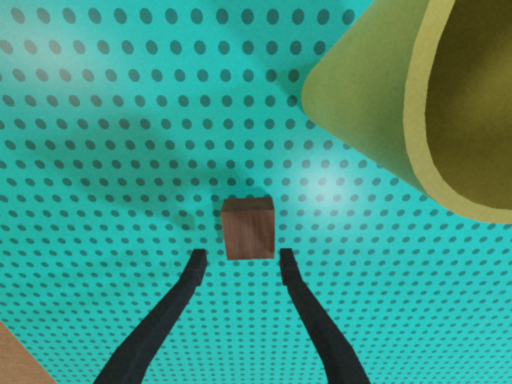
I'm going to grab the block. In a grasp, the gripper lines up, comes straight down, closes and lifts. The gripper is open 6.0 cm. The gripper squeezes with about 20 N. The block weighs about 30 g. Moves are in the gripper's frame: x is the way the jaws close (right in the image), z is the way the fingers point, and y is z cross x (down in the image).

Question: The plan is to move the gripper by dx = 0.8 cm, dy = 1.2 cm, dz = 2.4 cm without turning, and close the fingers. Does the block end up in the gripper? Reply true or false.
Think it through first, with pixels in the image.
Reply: Open fingertips: (221, 247) and (283, 246)
Their height above the table: 0.6 cm
Way in: clear.
The fingers overlap it by 1.7 cm from their tips.
Width at the pads: 4.2 cm
Once gripped, the pads press on it head-on.
Weight: about 30 g
Center of mass: (249, 228), 2.3 cm horizontally from the middle of where it's gripped
The pads can hold that.
Answer: true
